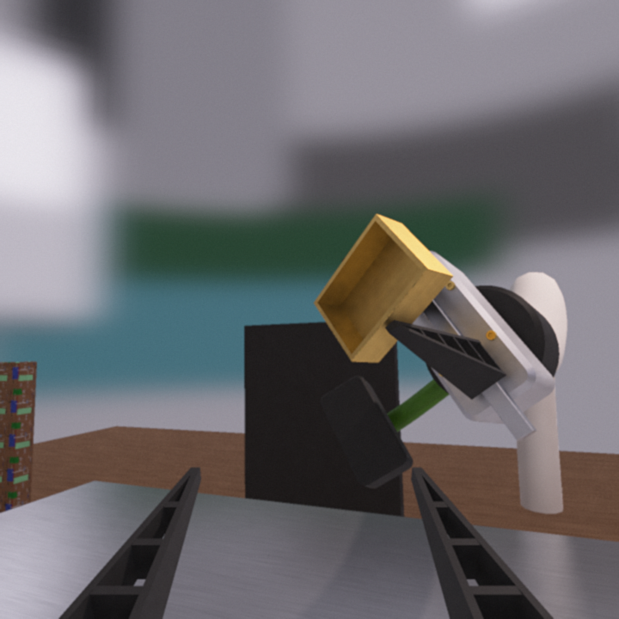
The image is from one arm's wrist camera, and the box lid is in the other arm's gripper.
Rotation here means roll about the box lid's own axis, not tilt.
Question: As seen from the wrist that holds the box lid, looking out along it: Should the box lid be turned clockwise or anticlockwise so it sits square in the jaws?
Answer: anticlockwise

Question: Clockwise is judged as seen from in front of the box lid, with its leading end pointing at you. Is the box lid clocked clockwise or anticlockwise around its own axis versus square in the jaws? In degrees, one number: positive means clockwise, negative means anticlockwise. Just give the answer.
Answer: -4.1

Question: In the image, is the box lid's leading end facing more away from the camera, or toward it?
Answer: toward

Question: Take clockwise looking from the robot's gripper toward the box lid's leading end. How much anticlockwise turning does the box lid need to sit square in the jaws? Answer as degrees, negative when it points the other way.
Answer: +4.1

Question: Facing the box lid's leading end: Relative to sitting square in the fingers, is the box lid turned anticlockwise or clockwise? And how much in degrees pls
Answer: anticlockwise, 4.1°
